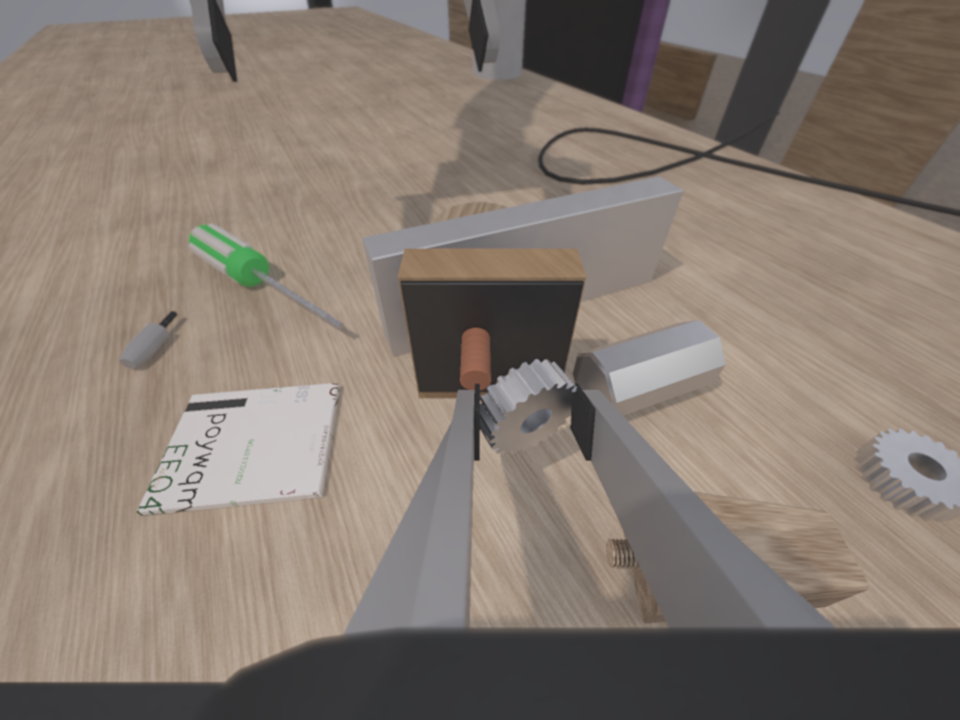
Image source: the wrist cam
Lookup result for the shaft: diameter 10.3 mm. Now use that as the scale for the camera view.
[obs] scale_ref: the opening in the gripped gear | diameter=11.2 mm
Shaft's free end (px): (475, 380)
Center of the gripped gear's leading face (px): (518, 396)
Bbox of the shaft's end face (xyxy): [460, 370, 490, 390]
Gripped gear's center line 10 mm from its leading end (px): (535, 420)
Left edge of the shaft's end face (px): (460, 381)
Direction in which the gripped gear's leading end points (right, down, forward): [-0.45, -0.66, 0.61]
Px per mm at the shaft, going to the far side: 2.0
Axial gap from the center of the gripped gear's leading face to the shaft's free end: 7.4 mm
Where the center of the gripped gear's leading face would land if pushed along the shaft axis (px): (517, 379)
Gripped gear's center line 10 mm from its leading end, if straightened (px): (520, 422)
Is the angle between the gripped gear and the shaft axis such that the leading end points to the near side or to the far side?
Near side
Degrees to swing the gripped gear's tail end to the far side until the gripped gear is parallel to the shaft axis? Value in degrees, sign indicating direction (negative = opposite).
-2
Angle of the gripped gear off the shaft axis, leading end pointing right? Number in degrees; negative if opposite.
-27
